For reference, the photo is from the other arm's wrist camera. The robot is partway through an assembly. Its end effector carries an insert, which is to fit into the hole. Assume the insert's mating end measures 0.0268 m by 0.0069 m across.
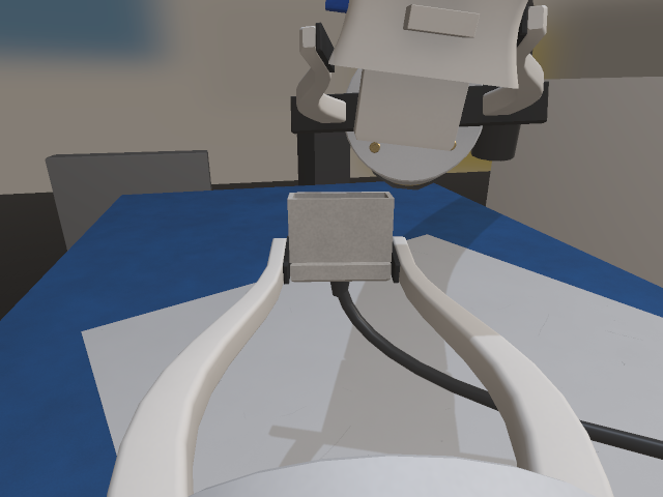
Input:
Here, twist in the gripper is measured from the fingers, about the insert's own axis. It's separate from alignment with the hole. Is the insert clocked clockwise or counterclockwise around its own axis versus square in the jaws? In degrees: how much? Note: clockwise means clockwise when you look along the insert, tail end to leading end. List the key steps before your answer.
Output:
Across its leading end, its midline runs from (355, 137) to (447, 148)
Square in the fingers, that would run from (356, 135) to (448, 150)
So it's rolled about 10° counterclockwise
So: counterclockwise, 10°

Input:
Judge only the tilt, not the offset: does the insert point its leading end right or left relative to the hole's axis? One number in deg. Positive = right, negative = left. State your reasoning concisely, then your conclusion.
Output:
Leading end at (401, 142)
30 mm back along its center line: (425, 19)
If it were straight, that would be at (408, 19)
The difference has a component of 16.2 px right
At about 4.11 px/mm, that's 16.2 / 4.11 = 3.9 mm
Its tail end leans asin(3.9 / 30) = 7° that way, so its leading end points left
So: -7

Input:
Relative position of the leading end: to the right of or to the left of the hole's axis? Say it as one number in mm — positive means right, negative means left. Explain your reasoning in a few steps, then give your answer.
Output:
Leading end at (401, 142), hole at (340, 195)
Gap along the axis ≈ 14.8 mm
Pushed straight in, it lands at (399, 195)
Its miss has a component of 58.9 px right
Scale that way ≈ 3.49 px/mm
Offset = 58.9 / 3.49 = 16.9 mm
So: +16.9

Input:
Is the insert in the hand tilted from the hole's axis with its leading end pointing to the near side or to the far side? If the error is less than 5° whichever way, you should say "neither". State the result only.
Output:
far side

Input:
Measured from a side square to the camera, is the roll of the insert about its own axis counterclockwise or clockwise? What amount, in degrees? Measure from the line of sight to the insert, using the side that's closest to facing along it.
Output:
counterclockwise, 11°

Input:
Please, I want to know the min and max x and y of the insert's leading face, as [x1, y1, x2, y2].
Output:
[355, 135, 450, 151]

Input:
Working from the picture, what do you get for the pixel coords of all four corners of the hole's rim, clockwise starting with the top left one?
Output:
(294, 193), (385, 192), (388, 197), (292, 198)

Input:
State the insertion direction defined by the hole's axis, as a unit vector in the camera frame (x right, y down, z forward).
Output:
[0.00, 0.94, 0.33]

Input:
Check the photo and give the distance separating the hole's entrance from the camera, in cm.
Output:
12.1 cm

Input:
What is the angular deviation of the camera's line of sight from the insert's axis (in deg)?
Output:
79°

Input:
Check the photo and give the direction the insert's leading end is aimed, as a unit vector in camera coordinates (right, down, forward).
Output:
[-0.12, 0.89, 0.44]

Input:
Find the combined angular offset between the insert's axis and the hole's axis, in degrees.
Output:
10°
